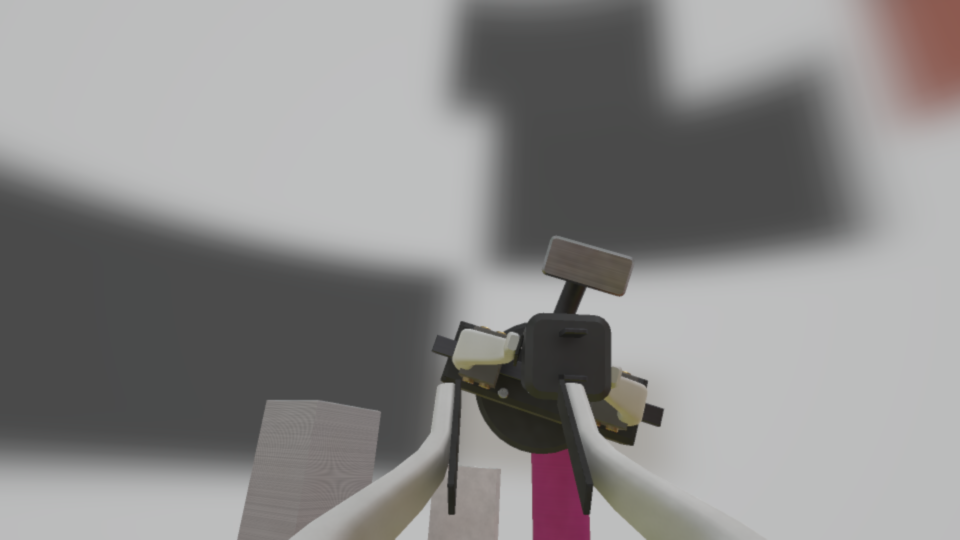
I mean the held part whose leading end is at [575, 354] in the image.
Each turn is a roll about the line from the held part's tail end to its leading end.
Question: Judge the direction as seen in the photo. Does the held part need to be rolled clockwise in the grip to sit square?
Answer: yes
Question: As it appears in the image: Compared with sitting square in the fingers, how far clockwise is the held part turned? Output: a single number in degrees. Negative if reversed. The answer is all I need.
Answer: -15
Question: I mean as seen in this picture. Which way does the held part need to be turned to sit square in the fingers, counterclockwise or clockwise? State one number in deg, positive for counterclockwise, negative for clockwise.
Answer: -15
